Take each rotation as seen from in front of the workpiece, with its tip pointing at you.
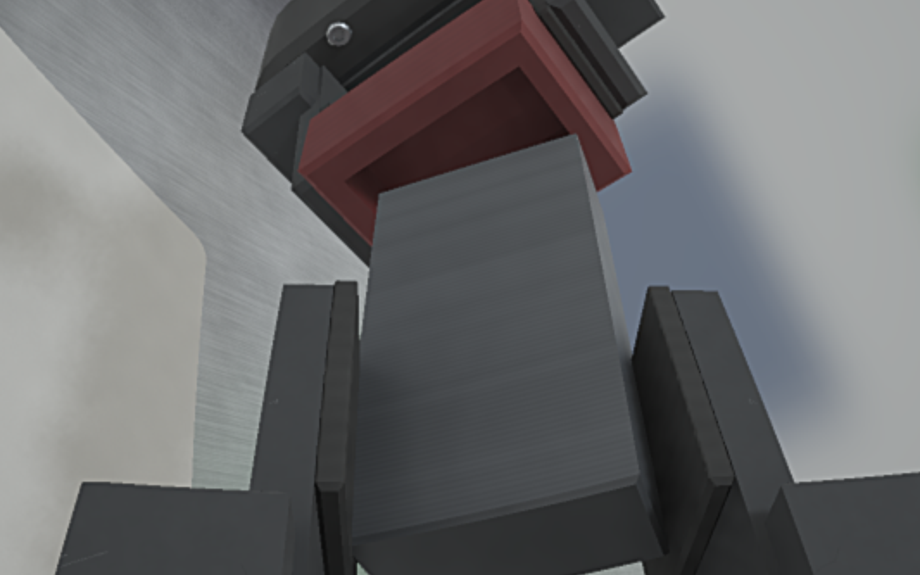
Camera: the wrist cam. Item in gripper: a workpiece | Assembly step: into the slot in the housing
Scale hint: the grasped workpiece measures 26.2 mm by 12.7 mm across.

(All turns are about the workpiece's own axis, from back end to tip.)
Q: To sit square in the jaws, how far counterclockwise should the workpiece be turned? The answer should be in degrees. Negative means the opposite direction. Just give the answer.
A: 24
